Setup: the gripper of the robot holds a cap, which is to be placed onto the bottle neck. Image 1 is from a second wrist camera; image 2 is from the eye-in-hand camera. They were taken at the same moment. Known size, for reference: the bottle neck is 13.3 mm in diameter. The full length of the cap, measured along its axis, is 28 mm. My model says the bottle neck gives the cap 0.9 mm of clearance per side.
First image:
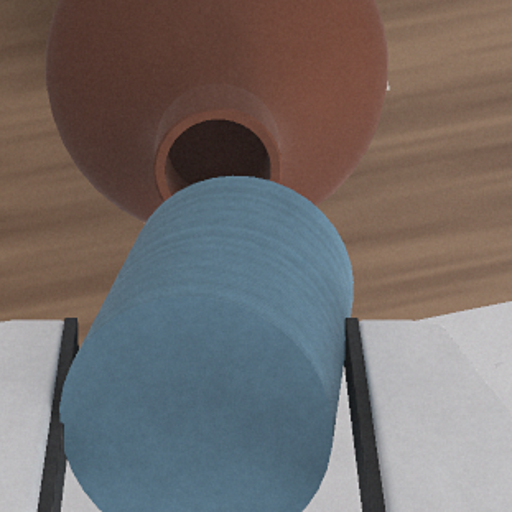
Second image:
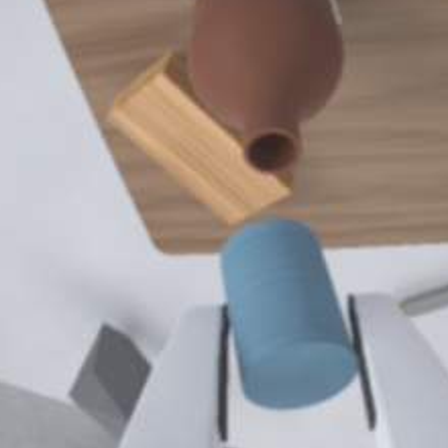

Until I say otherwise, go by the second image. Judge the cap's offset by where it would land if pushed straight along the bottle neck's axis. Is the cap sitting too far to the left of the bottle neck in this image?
Yes
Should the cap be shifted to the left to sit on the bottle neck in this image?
No
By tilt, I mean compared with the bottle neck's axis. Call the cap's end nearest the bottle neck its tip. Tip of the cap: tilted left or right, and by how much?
Left by 8°
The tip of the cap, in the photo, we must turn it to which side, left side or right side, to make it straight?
right
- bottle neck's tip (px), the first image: [218, 170]
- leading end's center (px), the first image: [240, 282]
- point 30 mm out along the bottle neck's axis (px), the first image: [219, 276]
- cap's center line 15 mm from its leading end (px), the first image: [218, 353]
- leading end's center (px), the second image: [270, 255]
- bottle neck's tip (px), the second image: [272, 152]
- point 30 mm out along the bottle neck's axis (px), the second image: [279, 250]
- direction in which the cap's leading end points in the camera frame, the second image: [-0.20, -0.65, 0.73]
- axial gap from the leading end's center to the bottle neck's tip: 31 mm
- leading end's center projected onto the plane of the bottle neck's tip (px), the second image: [264, 152]
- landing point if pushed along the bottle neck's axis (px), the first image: [235, 171]
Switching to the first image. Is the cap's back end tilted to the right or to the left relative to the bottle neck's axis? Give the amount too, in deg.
8° left
